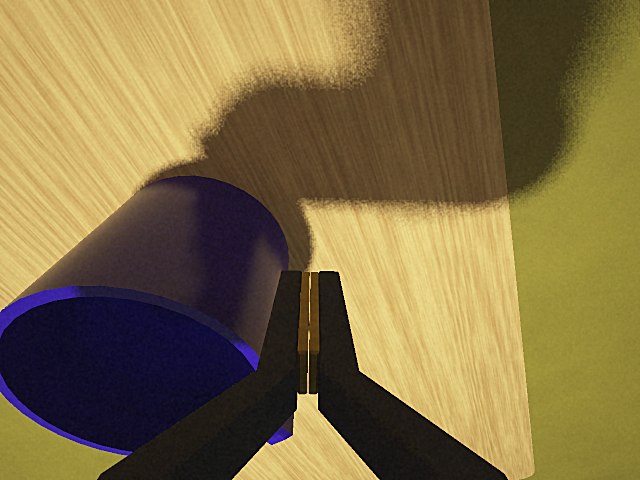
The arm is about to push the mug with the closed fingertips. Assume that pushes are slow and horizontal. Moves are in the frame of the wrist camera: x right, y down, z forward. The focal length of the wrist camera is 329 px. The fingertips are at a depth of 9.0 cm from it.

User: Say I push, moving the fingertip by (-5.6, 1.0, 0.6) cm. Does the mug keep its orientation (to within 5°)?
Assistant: No
